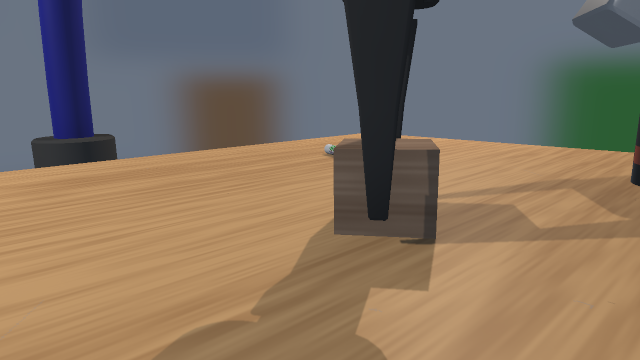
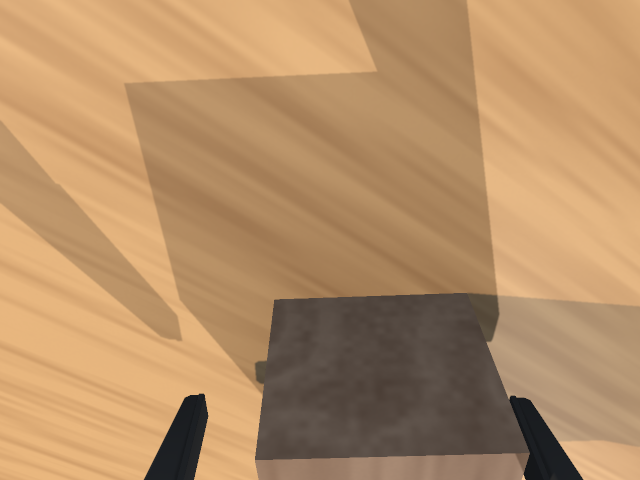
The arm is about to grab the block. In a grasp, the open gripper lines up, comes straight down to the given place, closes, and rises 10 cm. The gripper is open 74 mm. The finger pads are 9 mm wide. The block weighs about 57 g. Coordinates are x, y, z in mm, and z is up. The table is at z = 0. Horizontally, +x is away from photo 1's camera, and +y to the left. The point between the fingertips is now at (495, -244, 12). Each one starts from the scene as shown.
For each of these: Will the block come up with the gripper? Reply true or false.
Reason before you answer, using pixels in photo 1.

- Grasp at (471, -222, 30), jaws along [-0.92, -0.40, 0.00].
Open fingertips: (314, 163) and (387, 189)
Their height above the table: 30 mm
Way in: clear.
The fingers overlap it by 12 mm from their tips.
They only catch its edge, so the first finger pushes it aside.
Answer: false

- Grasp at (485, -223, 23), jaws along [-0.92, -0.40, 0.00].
Open fingertips: (318, 171) and (386, 198)
Their height above the table: 23 mm
Way in: clear.
The fingers overlap it by 19 mm from their tips.
They meet a corner or a slope.
That's too steep for friction to hold.
Answer: false
